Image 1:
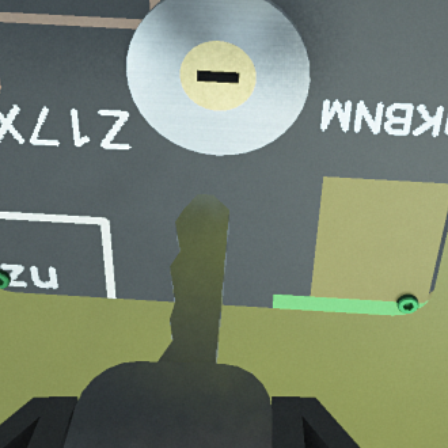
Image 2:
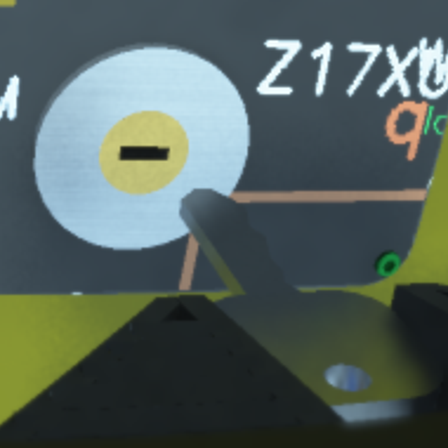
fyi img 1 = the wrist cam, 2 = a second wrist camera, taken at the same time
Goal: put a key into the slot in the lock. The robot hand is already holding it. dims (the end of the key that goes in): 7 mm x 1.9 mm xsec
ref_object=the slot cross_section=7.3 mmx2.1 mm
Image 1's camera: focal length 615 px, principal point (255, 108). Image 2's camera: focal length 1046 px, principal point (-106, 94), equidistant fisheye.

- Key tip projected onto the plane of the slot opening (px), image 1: (222, 113)
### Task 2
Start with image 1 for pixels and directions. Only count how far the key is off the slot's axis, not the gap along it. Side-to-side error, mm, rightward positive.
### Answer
2.0 mm
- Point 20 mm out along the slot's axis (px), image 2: (184, 225)
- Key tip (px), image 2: (201, 196)
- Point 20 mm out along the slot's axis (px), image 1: (204, 135)
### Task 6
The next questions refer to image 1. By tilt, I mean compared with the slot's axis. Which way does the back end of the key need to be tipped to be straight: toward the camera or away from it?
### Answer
The back end needs to be tipped toward the camera.
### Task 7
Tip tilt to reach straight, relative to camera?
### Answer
5° away from the camera.
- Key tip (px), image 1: (205, 199)
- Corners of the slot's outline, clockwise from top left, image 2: (120, 146), (170, 146), (167, 160), (118, 159)
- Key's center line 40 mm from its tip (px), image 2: (338, 384)
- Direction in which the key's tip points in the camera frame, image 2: [-0.03, -0.30, 0.95]
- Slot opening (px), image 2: (144, 153)
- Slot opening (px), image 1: (217, 76)
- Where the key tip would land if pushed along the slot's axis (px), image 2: (145, 106)
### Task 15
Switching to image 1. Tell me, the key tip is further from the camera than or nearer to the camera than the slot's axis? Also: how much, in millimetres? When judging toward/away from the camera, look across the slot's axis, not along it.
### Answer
Further, 6.8 mm
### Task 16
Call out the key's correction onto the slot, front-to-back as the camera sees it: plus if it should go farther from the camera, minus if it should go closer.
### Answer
-6.8 mm
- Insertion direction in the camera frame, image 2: [-0.04, -0.39, 0.92]
